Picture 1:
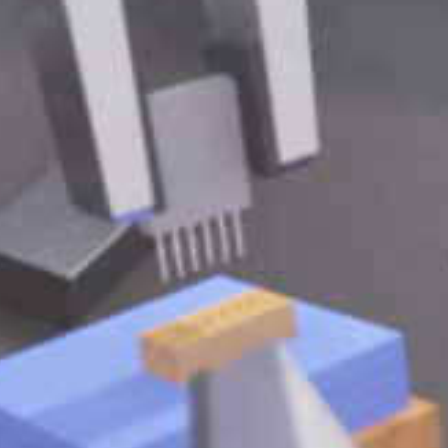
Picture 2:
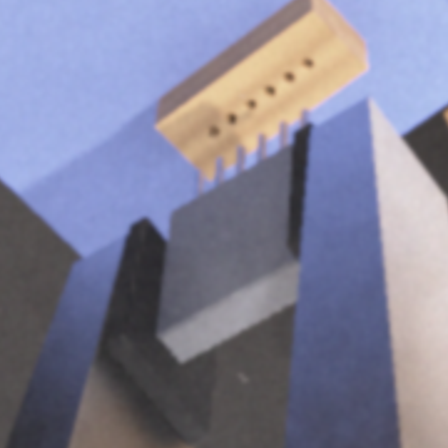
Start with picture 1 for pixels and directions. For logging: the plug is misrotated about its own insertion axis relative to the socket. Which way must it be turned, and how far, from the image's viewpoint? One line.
counterclockwise 6 degrees

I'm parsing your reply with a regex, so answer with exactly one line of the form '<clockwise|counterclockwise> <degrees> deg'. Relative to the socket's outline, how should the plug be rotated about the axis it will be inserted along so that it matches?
counterclockwise 6 deg

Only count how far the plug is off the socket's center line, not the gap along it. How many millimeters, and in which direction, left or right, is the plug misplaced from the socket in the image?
0.7 mm, left

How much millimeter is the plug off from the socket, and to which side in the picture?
0.7 mm to the left
